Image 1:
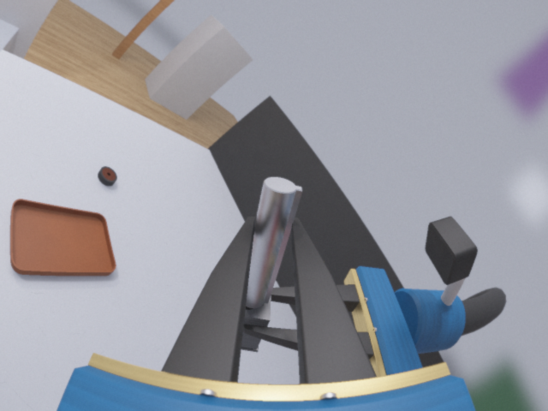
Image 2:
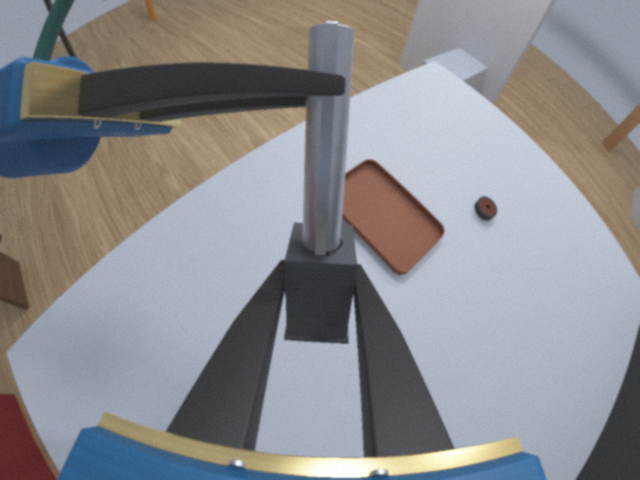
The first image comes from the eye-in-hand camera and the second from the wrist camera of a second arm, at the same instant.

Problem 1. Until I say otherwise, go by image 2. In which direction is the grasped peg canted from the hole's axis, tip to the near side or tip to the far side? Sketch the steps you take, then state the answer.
If it were straight, the grasped peg would be seen about 60° from end-on
It's seen about 62° from end-on
Its back end leans 62 - 60 = 2° to the far side, so its tip points to the near side
=> near side
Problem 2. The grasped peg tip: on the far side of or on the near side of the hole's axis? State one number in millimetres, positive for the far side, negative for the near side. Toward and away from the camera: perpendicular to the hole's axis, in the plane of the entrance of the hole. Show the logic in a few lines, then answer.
Image 2: tip at (321, 243), hole at (322, 241)
Image 1: tip at (252, 299), hole at (246, 298)
Let g be the gap along the axis, d the offset away from image 2's camera, and s the offset to the right in image 2
s ≈ -0.5 mm
In image 2 it looks -1.2 mm out along the axis: 0.87 g + 0.5 d = -1.2
In image 1 it looks 4.9 mm across the axis (right is positive): -0.99 d - 0.13 s = 4.9
Solving: g = 1.4 mm, d = -4.9 mm
=> -4.9
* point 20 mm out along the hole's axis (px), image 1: (251, 282)
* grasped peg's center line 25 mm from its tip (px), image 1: (257, 278)
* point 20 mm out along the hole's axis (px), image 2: (324, 204)
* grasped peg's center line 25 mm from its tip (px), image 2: (323, 194)
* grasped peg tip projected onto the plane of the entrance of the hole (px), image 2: (320, 245)
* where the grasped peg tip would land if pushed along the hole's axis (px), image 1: (252, 300)
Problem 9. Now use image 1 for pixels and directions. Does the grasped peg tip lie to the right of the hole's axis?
yes
